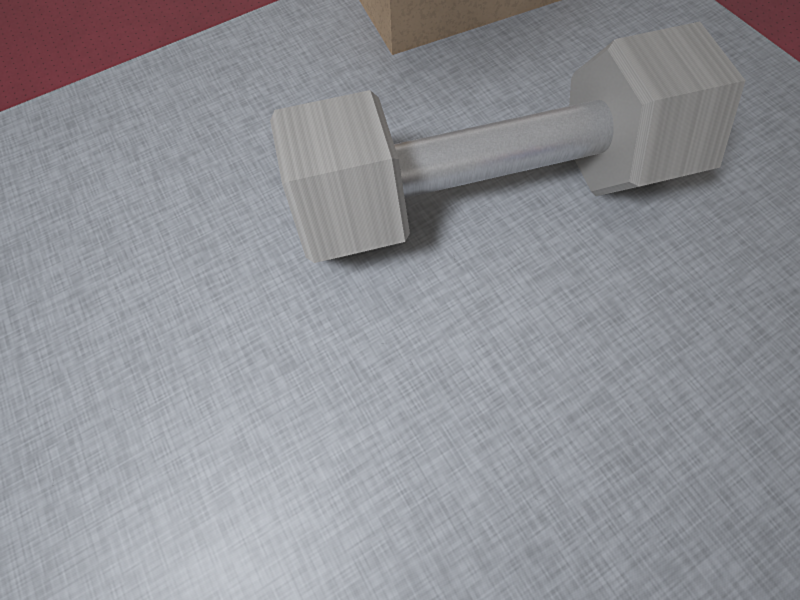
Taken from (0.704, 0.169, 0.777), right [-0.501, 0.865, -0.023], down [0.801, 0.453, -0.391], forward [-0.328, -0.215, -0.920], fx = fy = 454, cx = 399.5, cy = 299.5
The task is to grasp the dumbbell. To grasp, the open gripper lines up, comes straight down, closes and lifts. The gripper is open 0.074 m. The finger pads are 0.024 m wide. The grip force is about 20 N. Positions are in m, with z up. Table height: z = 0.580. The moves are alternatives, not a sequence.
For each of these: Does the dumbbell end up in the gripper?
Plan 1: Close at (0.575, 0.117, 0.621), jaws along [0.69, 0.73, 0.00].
No.
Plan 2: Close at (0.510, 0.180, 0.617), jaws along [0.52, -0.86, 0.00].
No.
